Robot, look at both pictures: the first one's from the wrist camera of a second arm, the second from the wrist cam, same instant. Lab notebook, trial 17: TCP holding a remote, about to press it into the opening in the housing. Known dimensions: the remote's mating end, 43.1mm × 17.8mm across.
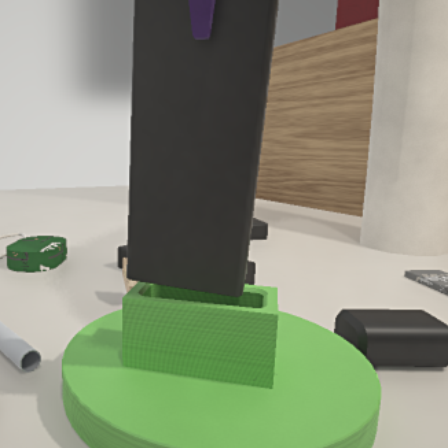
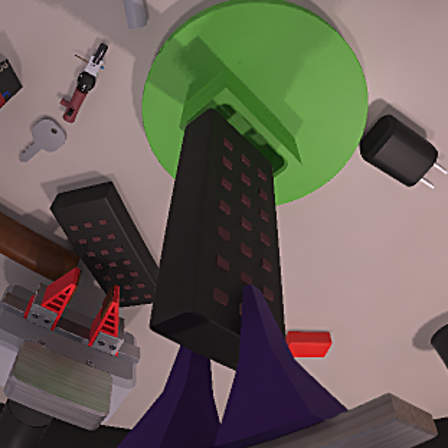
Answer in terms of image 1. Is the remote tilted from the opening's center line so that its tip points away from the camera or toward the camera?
away
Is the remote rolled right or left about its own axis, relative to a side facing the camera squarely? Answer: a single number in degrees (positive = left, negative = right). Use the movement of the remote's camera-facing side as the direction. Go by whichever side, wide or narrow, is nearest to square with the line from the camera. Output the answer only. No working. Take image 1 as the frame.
10
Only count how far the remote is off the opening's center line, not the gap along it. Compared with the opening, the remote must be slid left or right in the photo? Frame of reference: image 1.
Right
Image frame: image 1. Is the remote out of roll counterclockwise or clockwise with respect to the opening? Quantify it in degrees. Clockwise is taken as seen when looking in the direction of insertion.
clockwise, 1°
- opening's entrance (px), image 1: (203, 292)
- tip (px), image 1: (186, 279)
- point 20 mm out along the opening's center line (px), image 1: (204, 241)
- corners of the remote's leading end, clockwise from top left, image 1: (139, 263), (244, 279), (240, 297), (126, 279)
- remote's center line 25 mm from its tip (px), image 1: (190, 215)
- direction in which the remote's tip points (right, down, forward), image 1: [-0.04, 0.95, 0.31]
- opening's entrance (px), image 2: (242, 147)
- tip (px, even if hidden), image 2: (229, 147)
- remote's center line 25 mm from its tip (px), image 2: (228, 183)
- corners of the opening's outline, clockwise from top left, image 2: (194, 128), (225, 102), (288, 164), (257, 186)
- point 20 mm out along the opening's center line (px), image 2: (244, 170)
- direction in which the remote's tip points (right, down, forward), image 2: [0.00, -0.53, 0.85]
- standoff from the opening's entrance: 5.2 mm
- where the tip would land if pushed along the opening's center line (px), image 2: (229, 141)
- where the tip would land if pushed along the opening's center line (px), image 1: (185, 292)
